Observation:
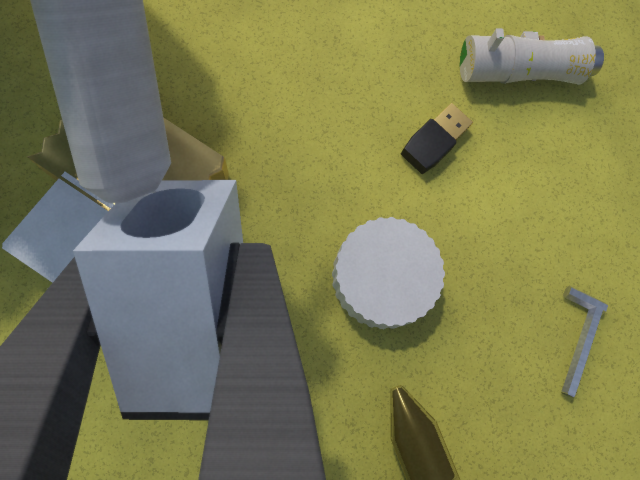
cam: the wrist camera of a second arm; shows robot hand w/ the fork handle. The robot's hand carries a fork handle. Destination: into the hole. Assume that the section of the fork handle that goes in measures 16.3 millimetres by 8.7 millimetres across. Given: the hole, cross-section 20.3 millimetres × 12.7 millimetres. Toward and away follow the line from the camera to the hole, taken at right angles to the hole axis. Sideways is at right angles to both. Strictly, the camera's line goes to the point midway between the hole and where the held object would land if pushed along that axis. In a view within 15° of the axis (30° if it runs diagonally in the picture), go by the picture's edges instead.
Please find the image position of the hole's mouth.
[164, 210]
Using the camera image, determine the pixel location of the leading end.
[131, 192]
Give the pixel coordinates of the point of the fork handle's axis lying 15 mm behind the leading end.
[113, 109]
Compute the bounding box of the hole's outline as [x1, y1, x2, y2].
[120, 188, 204, 237]
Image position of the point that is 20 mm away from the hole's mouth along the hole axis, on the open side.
[144, 101]
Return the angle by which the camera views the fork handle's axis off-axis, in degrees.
68
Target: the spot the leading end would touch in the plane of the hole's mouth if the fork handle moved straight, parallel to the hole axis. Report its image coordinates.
[136, 213]
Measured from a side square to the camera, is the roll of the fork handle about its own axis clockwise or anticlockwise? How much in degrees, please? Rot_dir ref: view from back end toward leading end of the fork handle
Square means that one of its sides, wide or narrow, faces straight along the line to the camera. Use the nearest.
28° anticlockwise
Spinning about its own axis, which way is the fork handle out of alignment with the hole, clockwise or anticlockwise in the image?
It's out clockwise.
